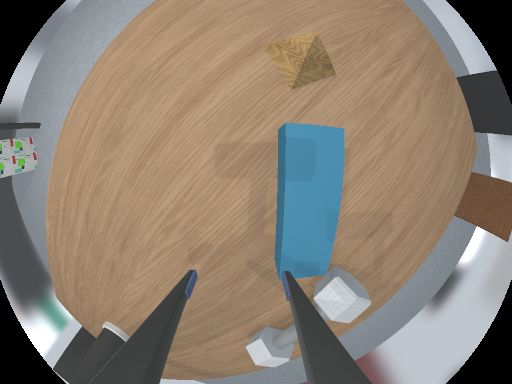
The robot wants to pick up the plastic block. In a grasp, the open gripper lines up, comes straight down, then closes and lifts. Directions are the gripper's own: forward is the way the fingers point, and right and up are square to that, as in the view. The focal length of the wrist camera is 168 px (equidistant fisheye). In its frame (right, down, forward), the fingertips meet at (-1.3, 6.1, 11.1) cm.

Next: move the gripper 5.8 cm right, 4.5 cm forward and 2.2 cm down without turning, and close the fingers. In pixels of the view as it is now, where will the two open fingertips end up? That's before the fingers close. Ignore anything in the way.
(268, 262) and (325, 257)

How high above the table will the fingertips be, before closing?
0.7 cm

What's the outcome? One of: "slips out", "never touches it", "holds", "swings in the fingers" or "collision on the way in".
holds
